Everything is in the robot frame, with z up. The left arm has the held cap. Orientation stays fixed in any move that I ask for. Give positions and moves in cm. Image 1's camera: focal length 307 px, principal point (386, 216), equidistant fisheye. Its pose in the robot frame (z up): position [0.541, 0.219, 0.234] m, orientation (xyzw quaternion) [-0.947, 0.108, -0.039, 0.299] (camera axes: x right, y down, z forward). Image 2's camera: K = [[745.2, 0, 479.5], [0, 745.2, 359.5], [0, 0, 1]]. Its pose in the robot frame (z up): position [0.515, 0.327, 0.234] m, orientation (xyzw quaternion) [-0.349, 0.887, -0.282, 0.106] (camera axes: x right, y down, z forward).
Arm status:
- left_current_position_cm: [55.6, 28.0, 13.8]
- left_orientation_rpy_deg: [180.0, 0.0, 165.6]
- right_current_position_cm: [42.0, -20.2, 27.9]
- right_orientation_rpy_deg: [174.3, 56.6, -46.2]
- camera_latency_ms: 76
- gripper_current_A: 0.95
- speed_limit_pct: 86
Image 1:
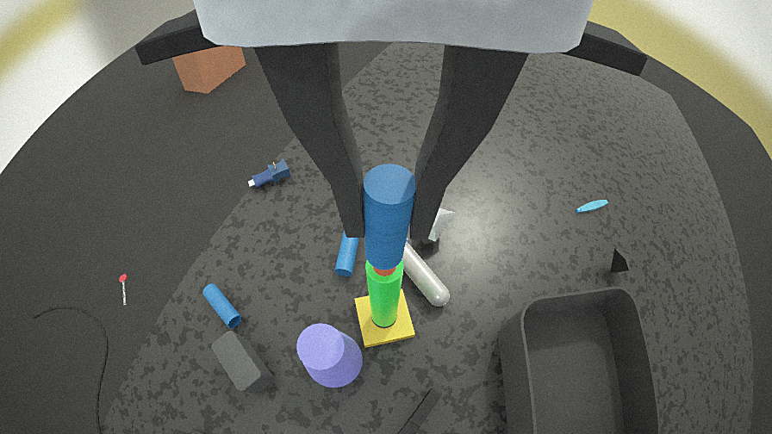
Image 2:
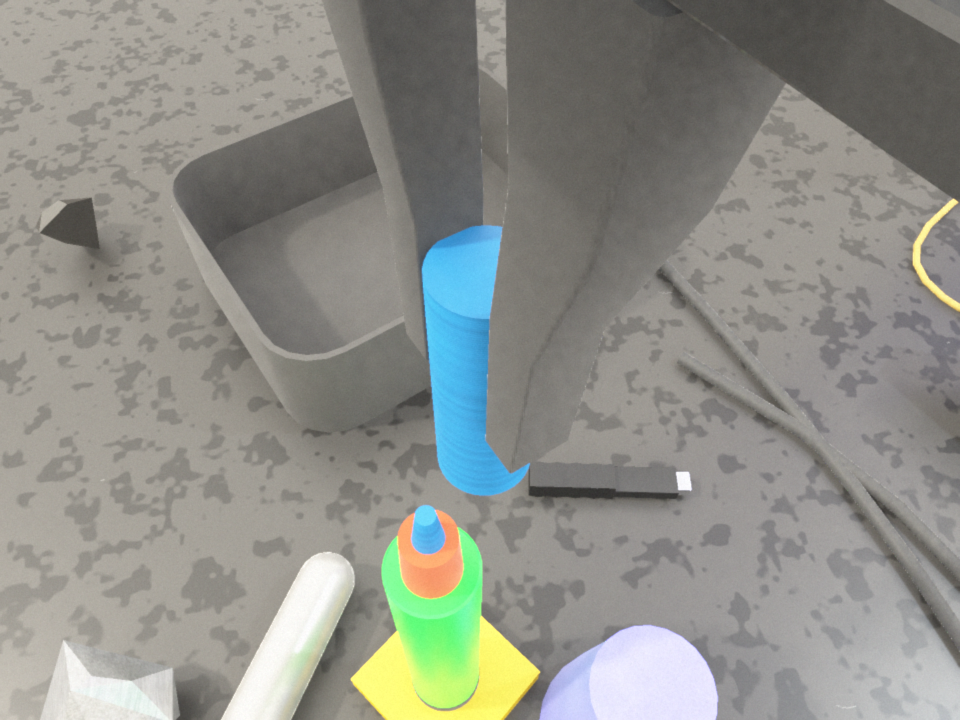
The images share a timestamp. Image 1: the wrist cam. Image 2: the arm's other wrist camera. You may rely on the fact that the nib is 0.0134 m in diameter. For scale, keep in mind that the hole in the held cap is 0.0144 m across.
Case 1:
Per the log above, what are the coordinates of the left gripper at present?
[55.6, 28.0, 13.8]
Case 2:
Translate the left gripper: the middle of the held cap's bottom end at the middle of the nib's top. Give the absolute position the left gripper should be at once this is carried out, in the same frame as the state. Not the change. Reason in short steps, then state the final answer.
Now at [55.6, 28.0, 13.8]
Move by [0.3, 1.2, -1.1]
x: 55.6 + 0.3 = 55.9
y: 28.0 + 1.2 = 29.2
z: 13.8 - 1.1 = 12.7
So: [55.9, 29.2, 12.7]
